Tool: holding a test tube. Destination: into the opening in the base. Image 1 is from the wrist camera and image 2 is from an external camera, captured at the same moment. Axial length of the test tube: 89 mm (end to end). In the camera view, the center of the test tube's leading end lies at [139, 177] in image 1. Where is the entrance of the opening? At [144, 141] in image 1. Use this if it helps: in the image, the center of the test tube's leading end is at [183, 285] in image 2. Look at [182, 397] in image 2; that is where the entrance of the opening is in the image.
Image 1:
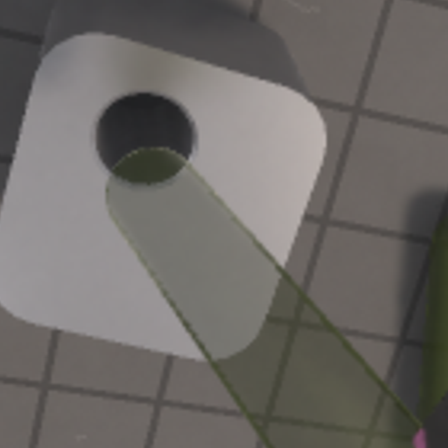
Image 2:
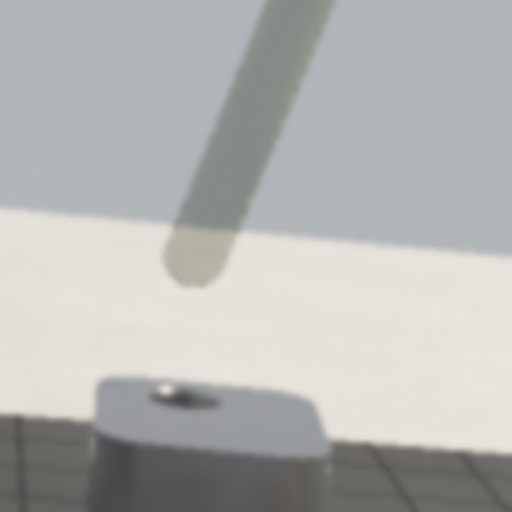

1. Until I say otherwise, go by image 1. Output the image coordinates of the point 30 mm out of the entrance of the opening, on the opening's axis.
[147, 215]
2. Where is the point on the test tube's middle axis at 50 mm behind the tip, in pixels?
[285, 364]
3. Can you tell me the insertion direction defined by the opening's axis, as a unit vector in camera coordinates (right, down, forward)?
[-0.16, -0.43, 0.89]
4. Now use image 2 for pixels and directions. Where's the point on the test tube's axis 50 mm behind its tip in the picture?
[272, 69]
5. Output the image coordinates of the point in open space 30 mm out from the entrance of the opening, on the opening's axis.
[194, 260]
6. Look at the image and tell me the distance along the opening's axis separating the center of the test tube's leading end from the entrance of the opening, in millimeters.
24.0 mm
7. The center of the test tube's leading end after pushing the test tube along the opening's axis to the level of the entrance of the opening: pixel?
[174, 393]
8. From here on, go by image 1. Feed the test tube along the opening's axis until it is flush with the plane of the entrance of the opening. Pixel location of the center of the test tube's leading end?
[138, 122]
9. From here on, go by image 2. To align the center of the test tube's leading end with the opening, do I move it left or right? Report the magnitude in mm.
right, 1.9 mm
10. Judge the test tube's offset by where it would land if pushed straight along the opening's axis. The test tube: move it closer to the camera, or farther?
Closer
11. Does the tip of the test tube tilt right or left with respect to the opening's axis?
left
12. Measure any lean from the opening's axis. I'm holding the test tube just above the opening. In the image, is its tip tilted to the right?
No
